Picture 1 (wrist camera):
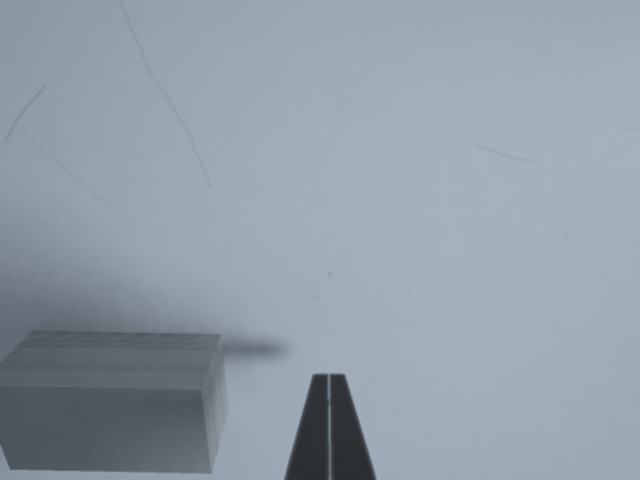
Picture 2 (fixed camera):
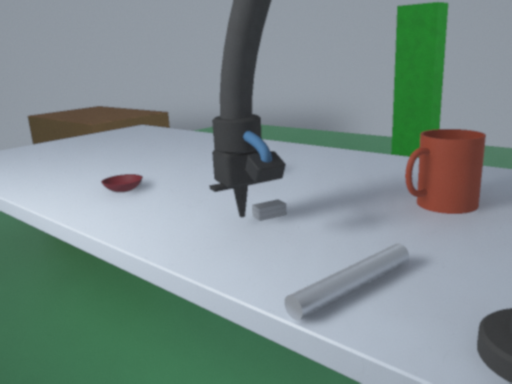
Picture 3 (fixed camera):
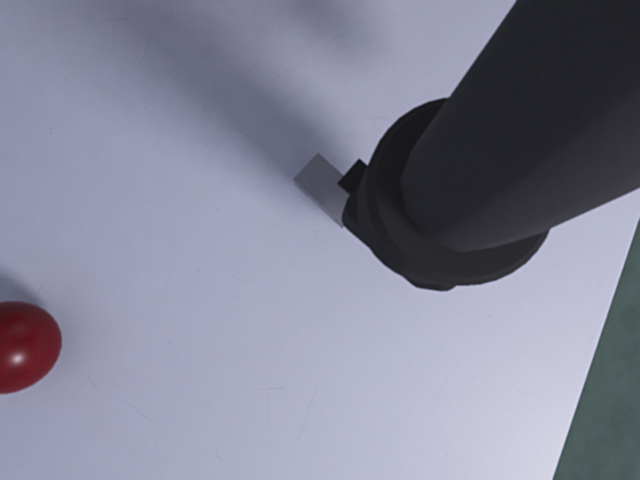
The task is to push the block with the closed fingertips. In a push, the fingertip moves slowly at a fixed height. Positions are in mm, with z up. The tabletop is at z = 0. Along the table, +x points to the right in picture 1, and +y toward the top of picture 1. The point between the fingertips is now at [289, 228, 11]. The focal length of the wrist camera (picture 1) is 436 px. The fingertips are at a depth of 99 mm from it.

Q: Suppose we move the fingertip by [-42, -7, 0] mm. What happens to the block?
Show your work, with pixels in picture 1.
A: The push goes from [328, 380] to [147, 402].
In picture 1, it goes mostly left.
The center of mass is at [119, 399]. Projected to the push's height, it's at [116, 403].
The push's line passes through the center of mass.
Pushing left, through the center of mass, slides it with almost no turn.
Answer: It slides along with almost no turn.
